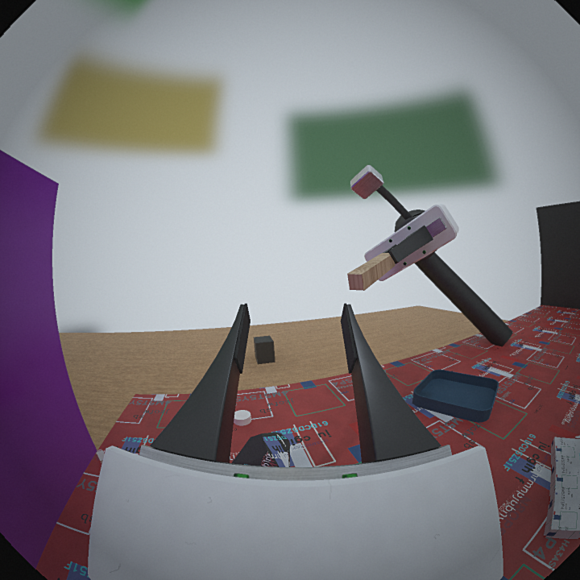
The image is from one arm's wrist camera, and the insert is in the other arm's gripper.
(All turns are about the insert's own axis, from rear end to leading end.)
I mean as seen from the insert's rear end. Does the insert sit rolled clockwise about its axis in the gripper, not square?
no
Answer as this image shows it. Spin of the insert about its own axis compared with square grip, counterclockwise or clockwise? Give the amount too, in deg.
clockwise, 28.4°
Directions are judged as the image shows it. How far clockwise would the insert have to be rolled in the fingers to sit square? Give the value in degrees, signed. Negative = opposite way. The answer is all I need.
-28.4
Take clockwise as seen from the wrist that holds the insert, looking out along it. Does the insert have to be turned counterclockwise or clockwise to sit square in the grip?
clockwise
